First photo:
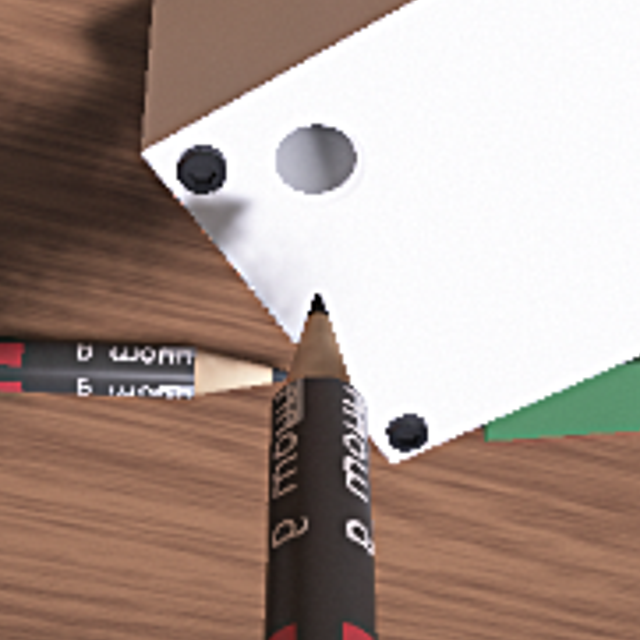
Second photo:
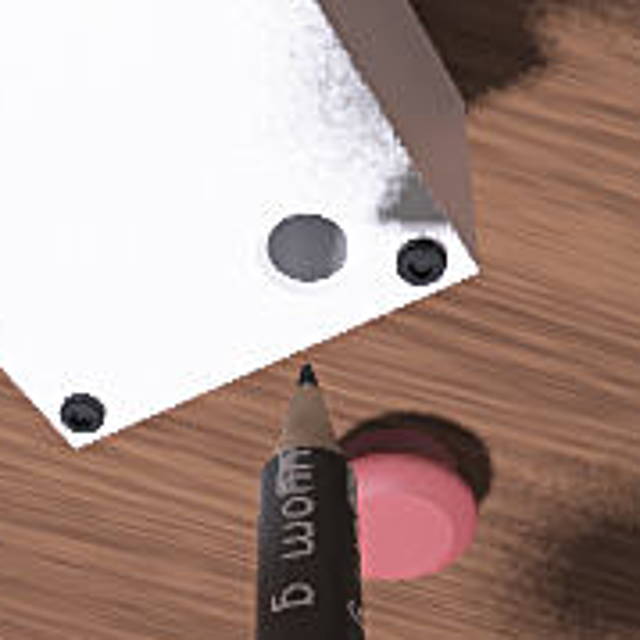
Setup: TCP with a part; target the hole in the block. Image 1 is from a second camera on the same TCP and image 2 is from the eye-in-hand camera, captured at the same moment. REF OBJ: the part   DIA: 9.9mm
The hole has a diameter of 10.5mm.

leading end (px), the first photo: (317, 296)
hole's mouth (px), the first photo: (315, 165)
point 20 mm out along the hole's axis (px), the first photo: (325, 261)
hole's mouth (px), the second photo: (307, 253)
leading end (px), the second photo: (307, 366)
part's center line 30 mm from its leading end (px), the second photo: (308, 563)
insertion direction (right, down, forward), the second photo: [0.05, -0.66, 0.75]
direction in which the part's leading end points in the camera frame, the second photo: [0.00, -0.66, 0.75]
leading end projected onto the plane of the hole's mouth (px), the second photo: (315, 243)
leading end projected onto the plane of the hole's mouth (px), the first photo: (307, 175)
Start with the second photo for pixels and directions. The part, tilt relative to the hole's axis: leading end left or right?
left
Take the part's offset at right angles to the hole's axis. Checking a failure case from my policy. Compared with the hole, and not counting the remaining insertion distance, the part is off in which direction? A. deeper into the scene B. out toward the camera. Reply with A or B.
B
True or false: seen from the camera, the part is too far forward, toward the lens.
True
